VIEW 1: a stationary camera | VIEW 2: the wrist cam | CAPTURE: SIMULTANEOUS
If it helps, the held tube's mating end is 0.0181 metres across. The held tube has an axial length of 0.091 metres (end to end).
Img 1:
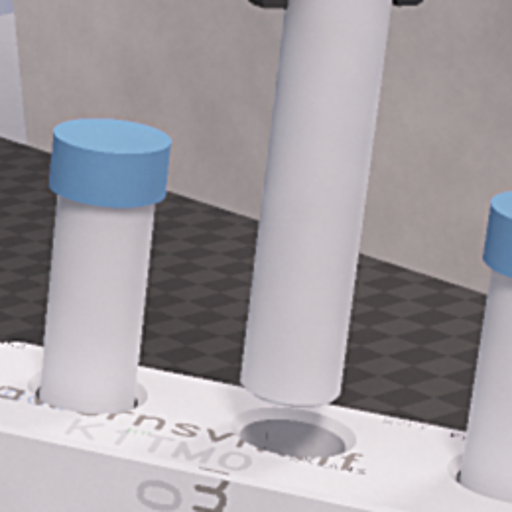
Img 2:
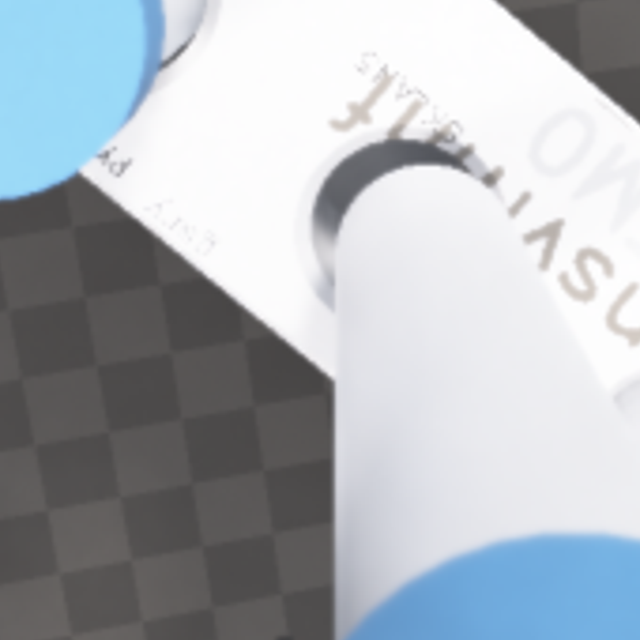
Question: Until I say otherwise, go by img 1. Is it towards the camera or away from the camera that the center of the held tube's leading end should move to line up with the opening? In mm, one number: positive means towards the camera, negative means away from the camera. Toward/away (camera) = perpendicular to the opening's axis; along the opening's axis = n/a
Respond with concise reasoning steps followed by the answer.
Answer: Img 1: tip at [289, 390], opening at [293, 432]
Img 2: tip at [425, 252], opening at [401, 231]
Let g be the gap along the axis, d the offset away from img 1's camera, and s the offset to the right in img 1
s ≈ -1.7 mm
In img 1 it looks 7.5 mm out along the axis: 0.92 g + 0.39 d = 7.5
In img 2 it looks 2.0 mm across the axis (right is positive): -0.67 d - 0.74 s = 2.0
Solving: g = 8.6 mm, d = -1.1 mm
Final answer: -1.1
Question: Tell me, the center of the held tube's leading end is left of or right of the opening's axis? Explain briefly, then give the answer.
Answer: Tip at [289, 390], opening at [293, 432]
Gap along the axis ≈ 8.6 mm
Pushed straight in, it lands at [284, 433]
Its miss has a component of 9.4 px left
Scale that way ≈ 5.5 px/mm
Offset = 9.4 / 5.5 = 1.7 mm
Final answer: Left
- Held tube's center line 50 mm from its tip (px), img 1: [322, 130]
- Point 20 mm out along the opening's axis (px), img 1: [306, 331]
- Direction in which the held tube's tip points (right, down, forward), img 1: [-0.06, 0.95, 0.31]
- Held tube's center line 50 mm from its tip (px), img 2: [480, 461]
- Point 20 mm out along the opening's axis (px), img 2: [412, 285]
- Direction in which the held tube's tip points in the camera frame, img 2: [0.00, -0.11, 0.99]
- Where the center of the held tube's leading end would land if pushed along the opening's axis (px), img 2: [420, 231]
